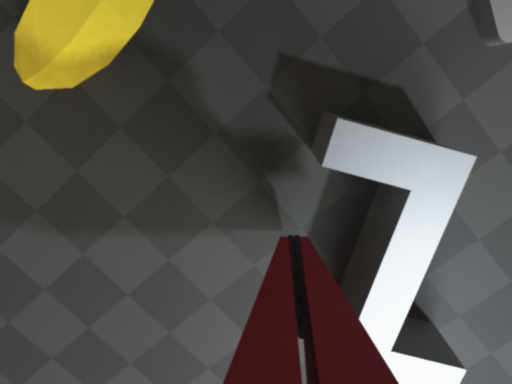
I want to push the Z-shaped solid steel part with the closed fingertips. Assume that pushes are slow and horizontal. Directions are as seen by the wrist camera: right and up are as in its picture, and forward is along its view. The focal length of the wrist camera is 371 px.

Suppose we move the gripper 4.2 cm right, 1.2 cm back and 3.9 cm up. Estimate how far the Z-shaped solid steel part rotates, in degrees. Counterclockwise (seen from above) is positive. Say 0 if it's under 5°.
-19

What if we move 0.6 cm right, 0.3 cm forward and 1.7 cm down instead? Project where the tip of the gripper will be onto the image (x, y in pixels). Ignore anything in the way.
[305, 286]

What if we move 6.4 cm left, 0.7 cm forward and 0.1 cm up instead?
[144, 242]

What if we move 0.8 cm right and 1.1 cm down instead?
[312, 274]

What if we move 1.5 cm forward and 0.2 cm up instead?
[289, 239]

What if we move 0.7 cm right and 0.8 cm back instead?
[312, 250]

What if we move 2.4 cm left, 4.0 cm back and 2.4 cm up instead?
[226, 189]
